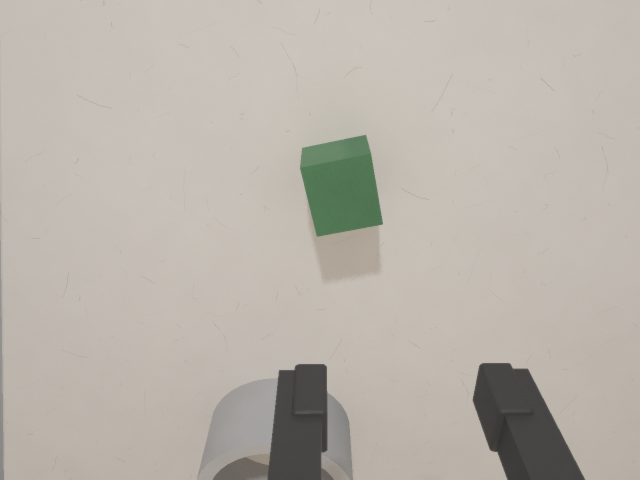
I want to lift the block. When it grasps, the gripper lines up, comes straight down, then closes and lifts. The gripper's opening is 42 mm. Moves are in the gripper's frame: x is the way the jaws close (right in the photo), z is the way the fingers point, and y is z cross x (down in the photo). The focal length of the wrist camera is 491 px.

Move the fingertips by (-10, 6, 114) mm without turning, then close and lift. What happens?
It slips out as the fingers close.

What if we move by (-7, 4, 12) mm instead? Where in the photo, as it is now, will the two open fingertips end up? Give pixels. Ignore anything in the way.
(303, 365) and (439, 364)

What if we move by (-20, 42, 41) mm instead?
(276, 383) and (381, 382)

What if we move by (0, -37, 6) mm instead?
(326, 262) and (489, 261)

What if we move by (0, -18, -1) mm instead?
(326, 338) and (486, 337)
